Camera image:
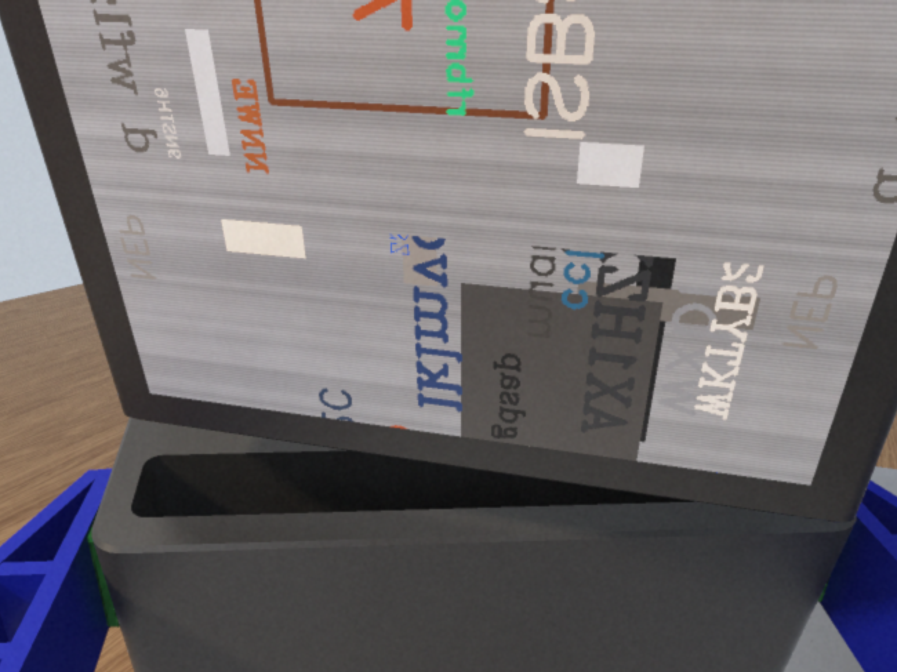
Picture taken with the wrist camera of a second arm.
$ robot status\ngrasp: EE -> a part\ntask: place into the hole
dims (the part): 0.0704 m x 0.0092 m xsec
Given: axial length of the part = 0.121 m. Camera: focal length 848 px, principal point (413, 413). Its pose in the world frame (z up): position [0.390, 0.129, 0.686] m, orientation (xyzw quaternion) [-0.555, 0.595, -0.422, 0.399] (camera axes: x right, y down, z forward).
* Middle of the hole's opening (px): (452, 477)
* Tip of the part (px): (461, 445)
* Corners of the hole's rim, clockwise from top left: (145, 455), (741, 440), (774, 499), (127, 518)
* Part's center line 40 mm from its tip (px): (460, 7)
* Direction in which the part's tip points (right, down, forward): [0.04, 0.79, 0.62]
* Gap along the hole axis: 11.7 mm
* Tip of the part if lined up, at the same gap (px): (457, 395)
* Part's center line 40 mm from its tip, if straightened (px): (490, 7)
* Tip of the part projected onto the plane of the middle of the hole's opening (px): (456, 528)
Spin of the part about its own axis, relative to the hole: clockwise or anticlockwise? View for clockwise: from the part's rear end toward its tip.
Clockwise
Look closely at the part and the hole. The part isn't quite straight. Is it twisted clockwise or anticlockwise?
clockwise
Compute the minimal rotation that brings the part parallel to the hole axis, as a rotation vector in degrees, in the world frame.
[3, 0, 1]
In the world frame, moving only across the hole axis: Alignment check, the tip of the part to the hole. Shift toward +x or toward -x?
+x
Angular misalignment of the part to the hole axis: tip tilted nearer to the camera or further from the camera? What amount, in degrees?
0°
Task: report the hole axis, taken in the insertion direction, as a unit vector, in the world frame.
[0.33, 0.00, -0.95]
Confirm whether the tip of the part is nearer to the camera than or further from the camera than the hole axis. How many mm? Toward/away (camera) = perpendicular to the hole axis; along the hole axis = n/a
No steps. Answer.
Nearer, 8.2 mm
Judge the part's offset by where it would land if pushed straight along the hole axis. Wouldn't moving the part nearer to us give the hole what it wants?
No
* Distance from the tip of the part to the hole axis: 8.2 mm
